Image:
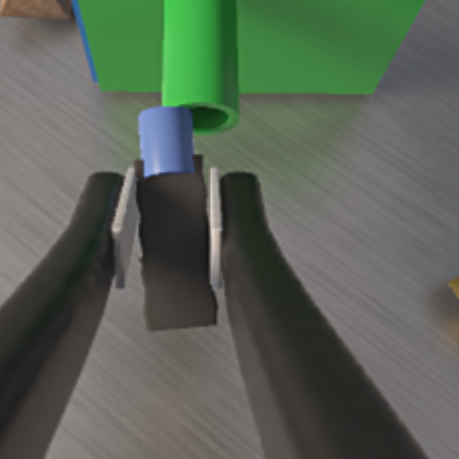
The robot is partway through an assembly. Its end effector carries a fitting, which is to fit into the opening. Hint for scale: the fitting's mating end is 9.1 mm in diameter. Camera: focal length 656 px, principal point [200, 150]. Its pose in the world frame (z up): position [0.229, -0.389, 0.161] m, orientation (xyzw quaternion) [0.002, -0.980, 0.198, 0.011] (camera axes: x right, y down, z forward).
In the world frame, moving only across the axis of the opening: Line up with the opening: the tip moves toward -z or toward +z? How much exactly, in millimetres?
-z, 4.3 mm
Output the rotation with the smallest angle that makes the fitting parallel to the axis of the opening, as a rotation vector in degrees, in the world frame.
[9, 0, -5]
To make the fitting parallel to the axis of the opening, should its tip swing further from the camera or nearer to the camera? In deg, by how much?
Further, 9 degrees
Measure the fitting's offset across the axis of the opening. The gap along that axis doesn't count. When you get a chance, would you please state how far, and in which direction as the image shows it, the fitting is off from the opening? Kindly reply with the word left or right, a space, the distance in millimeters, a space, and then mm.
left 6.3 mm
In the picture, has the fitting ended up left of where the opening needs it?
Yes
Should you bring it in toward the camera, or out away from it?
Out away from it
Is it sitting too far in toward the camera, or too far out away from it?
Too far in toward the camera
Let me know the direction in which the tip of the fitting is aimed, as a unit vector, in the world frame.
[0.09, -0.98, 0.15]
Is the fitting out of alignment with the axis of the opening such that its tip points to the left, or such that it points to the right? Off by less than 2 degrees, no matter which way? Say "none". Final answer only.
Left
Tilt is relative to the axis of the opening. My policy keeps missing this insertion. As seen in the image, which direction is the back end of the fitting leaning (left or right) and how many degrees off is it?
Right, 5 degrees
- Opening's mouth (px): [200, 120]
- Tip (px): [164, 113]
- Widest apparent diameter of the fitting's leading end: 50 px
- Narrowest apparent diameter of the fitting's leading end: 15 px
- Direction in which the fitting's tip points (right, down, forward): [-0.09, -0.97, 0.24]
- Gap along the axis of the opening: 0.9 mm
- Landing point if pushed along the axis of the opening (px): [165, 109]
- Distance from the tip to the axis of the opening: 7.6 mm
